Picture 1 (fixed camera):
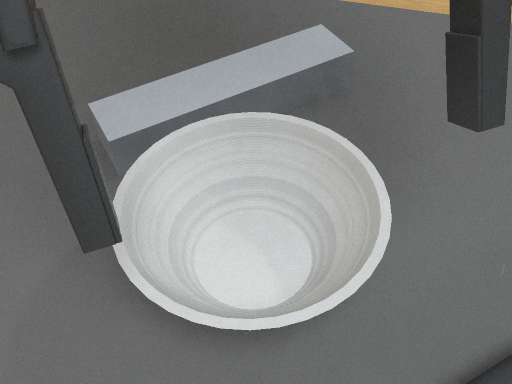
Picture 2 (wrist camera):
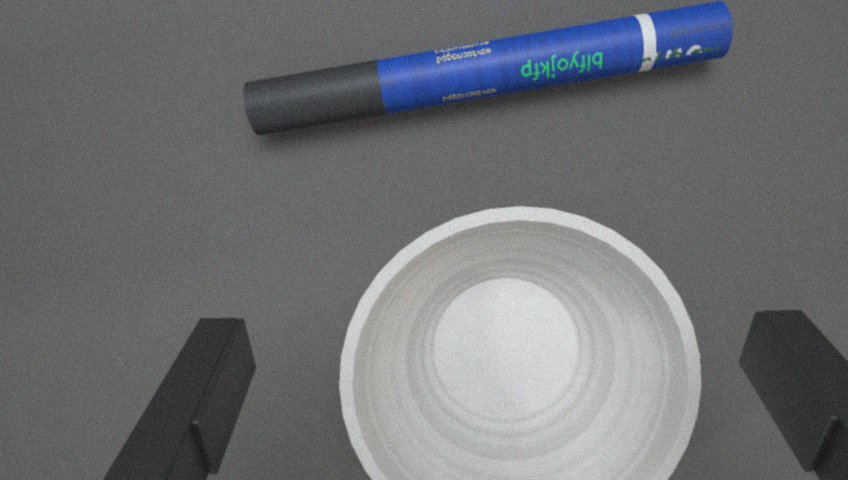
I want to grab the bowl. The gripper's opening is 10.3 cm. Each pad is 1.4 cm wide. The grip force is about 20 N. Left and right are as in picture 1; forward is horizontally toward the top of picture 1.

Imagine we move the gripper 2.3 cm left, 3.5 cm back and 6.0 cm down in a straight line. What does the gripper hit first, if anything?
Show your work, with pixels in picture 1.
Path of the gripper's tip: (304, 174) to (232, 383)
Height above the table: 6.9 cm to 0.9 cm
After 4.8 cm, a finger hits the bowl at (389, 226).
Answer: The bowl
